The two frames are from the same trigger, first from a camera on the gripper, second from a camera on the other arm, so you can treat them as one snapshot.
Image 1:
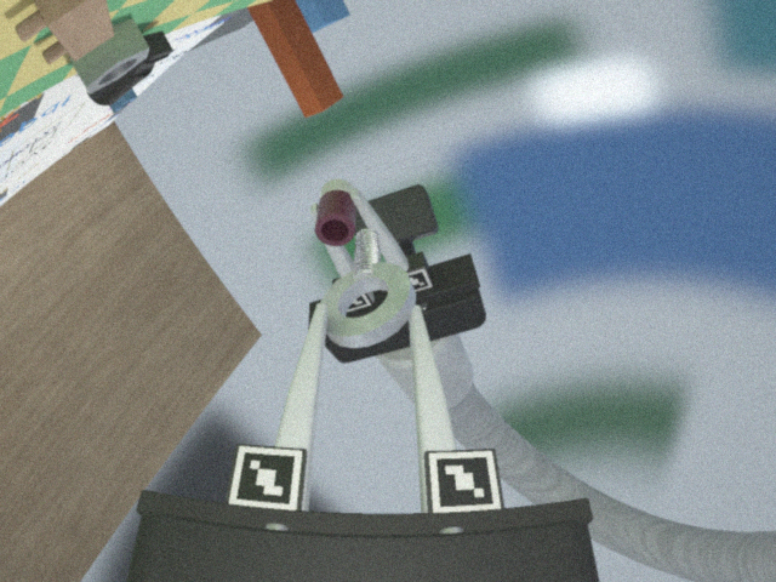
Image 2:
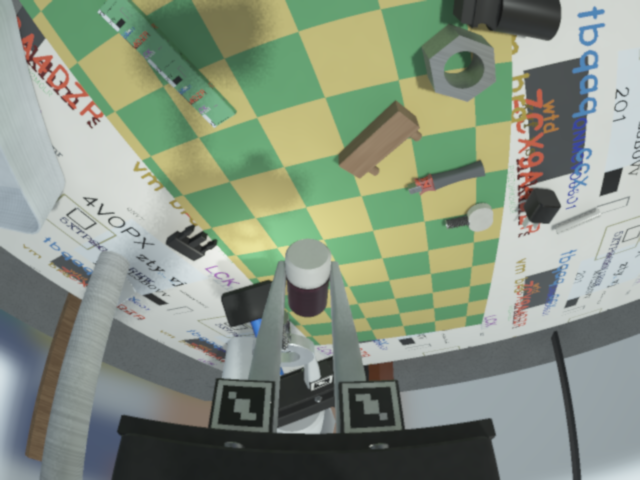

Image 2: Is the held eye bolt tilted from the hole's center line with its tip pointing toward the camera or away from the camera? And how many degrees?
toward, 2.1°
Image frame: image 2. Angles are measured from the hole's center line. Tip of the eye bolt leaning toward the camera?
Yes
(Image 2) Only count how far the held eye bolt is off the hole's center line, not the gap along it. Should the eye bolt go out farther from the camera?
Yes
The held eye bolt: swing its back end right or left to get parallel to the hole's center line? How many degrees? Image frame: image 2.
left, 0.8°
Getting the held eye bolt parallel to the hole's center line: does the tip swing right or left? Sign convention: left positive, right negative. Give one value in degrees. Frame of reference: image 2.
-0.8
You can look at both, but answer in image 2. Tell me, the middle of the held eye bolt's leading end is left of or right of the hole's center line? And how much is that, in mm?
left, 13.1 mm
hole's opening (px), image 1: (334, 231)
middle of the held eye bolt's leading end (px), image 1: (368, 238)
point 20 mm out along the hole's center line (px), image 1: (332, 262)
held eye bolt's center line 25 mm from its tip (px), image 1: (366, 279)
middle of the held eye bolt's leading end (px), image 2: (277, 317)
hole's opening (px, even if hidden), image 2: (307, 301)
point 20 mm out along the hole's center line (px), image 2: (307, 324)
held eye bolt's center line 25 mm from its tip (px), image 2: (281, 341)
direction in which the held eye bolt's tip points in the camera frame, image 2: [0.00, -0.66, -0.75]
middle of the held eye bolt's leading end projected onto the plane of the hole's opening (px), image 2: (276, 309)
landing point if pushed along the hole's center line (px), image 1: (368, 229)
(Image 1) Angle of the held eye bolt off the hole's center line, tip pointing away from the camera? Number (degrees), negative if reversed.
+1.7
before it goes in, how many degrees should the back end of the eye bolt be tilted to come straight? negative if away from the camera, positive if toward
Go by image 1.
-1.7°
